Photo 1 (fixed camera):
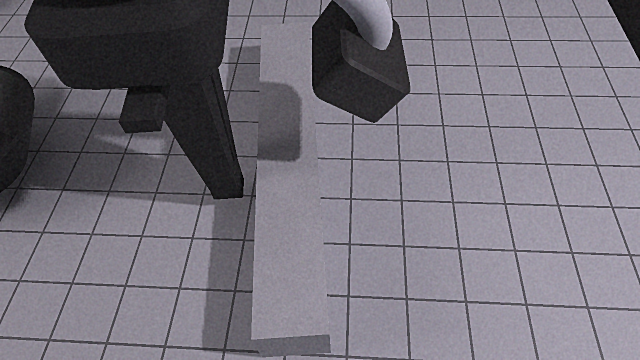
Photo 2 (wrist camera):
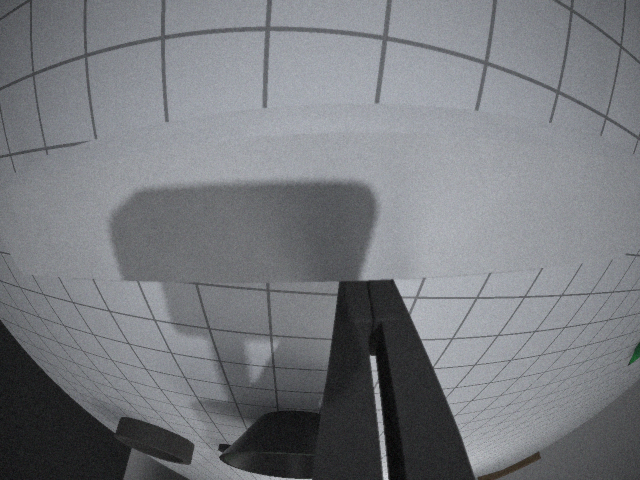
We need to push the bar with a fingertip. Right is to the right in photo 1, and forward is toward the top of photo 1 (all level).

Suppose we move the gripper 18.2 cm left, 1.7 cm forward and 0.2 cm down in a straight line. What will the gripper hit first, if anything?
The bowl
